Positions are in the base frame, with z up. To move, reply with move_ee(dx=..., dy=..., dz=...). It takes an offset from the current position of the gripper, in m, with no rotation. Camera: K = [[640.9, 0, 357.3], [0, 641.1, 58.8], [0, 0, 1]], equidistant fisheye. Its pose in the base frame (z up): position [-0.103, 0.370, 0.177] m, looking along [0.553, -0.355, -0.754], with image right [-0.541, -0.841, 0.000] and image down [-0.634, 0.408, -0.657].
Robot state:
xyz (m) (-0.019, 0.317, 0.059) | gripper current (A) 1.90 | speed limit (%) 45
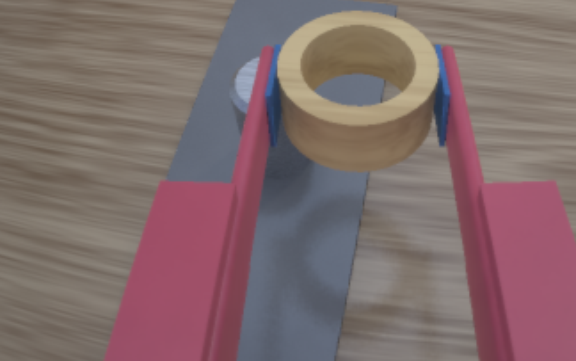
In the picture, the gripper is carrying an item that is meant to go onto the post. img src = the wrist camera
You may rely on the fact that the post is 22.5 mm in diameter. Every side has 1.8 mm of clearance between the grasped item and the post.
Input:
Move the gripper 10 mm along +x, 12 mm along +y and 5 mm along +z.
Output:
move_ee(dx=0.010, dy=0.012, dz=0.005)

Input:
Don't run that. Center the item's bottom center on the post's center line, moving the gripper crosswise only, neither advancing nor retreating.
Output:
move_ee(dx=0.029, dy=0.011, dz=0.000)
